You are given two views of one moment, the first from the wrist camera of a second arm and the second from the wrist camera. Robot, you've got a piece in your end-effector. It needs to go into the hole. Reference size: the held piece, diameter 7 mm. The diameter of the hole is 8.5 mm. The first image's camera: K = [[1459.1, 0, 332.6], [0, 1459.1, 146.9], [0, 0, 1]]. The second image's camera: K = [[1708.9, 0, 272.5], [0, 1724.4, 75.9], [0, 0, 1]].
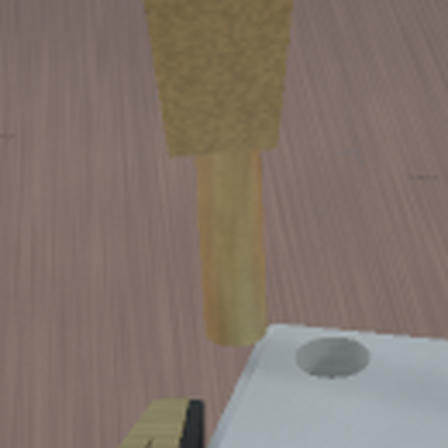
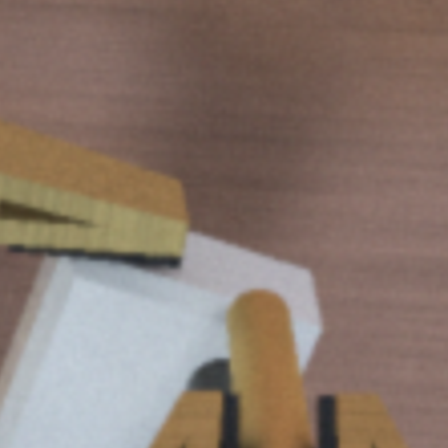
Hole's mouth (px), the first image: [332, 357]
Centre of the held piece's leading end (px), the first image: [236, 330]
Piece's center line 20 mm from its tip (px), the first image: [228, 168]
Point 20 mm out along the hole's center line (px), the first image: [330, 195]
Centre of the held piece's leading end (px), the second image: [258, 318]
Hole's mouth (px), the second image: [224, 392]
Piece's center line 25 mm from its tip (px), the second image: [275, 446]
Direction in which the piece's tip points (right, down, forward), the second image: [-0.07, -0.34, 0.94]
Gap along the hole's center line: 2 mm
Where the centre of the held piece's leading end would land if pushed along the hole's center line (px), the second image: [256, 307]
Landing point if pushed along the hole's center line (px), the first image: [236, 349]
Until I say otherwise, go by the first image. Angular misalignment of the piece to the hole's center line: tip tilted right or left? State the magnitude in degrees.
0°
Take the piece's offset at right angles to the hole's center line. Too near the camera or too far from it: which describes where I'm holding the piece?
Too far from it.
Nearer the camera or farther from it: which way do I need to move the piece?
Nearer the camera.
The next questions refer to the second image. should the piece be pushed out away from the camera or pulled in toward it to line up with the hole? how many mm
pushed out away from the camera, 10 mm
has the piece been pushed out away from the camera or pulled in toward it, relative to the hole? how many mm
pulled in toward the camera, 10 mm
